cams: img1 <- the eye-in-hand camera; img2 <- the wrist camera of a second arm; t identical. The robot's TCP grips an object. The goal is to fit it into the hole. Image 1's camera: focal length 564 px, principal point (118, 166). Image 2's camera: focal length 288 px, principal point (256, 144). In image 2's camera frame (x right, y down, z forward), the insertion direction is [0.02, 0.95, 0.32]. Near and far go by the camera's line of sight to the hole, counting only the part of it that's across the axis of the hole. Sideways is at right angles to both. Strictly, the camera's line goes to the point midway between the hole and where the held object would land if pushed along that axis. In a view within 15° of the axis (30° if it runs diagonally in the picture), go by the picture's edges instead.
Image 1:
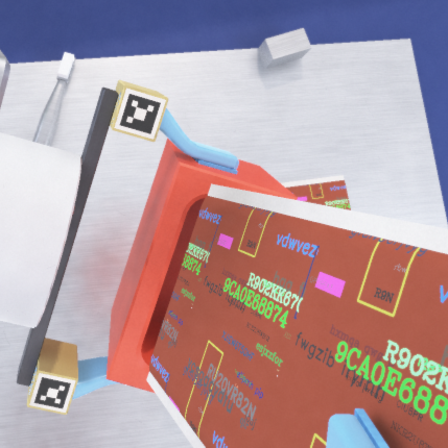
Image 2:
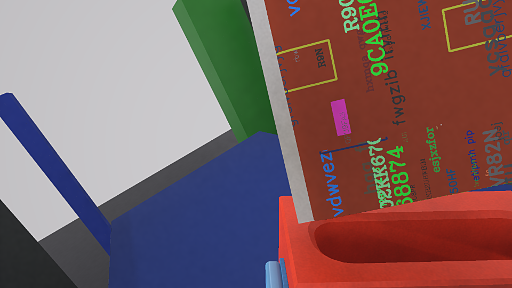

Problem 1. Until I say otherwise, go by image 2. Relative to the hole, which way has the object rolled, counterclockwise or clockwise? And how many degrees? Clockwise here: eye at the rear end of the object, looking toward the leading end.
3° clockwise
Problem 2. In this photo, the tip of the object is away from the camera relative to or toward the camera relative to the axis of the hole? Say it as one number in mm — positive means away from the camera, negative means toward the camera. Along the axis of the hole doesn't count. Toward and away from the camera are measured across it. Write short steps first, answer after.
Image 2: leading end at (418, 187), hole at (434, 233)
Image 1: leading end at (201, 289), hole at (190, 290)
Let g be the gap along the axis, d the offset away from image 2's camera, and s the offset to the right in image 2
s ≈ -6.1 mm
In image 2 it looks 11.5 mm out along the axis: 0.86 g + 0.51 d + 0.02 s = 11.5
In image 1 it looks 0.7 mm out along the axis: 0.41 g + 0.83 d + 0.37 s = 0.7
Solving: g = 16.1 mm, d = -4.4 mm
Answer: -4.4
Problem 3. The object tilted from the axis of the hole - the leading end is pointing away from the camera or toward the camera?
Toward
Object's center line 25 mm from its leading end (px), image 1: (232, 310)
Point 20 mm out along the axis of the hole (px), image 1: (196, 313)
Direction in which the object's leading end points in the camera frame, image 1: [-0.24, -0.05, 0.97]
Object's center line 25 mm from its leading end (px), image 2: (403, 102)
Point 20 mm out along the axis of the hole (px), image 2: (446, 174)
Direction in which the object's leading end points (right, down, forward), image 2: [0.23, 0.97, 0.11]
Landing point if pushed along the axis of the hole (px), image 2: (410, 234)
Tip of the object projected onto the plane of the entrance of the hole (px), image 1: (195, 272)
